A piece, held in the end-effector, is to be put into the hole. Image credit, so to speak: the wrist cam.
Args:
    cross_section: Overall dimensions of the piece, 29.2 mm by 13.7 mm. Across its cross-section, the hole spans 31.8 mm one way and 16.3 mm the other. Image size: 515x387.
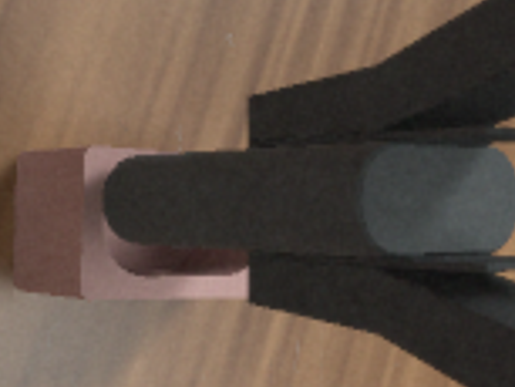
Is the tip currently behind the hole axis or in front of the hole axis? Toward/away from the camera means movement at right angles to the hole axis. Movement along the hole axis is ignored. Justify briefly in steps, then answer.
Tip at (180, 199), hole at (188, 225)
Gap along the axis ≈ 2.2 mm
Pushed straight in, it lands at (172, 199)
Its miss has a component of 16.2 px toward the viewer
Scale that way ≈ 5.14 px/mm
Offset = 16.2 / 5.14 = 3.2 mm
Answer: in front

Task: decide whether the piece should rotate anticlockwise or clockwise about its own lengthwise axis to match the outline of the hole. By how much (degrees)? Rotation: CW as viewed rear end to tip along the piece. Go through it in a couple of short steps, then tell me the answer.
Across its tip, its midline runs from (180, 159) to (180, 239)
Matched to the hole, that would run from (181, 159) to (179, 239)
So it's rolled about 2° anticlockwise
Answer: 2 degrees clockwise

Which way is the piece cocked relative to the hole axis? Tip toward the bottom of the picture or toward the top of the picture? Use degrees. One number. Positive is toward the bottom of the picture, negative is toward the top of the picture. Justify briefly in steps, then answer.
Tip at (180, 199)
50 mm back along its center line: (414, 199)
If it were straight, that would be at (414, 199)
The difference has a component of 0.2 px toward the bottom of the picture
At about 8.11 px/mm, that's 0.2 / 8.11 = 0.0 mm
Its rear end leans asin(0.0 / 50) = 0° that way
Answer: 0

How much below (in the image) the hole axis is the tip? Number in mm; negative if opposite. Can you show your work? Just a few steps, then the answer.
Tip at (180, 199), hole at (188, 225)
Gap along the axis ≈ 2.2 mm
Pushed straight in, it lands at (172, 199)
Its miss has a component of 25.6 px toward the top of the picture
Scale that way ≈ 6.28 px/mm
Offset = 25.6 / 6.28 = 4.1 mm
Answer: -4.1

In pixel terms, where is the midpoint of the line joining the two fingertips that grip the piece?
(293, 199)

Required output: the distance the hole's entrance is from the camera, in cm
18.5 cm

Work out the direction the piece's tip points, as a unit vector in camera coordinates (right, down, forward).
[-0.63, 0.00, 0.78]
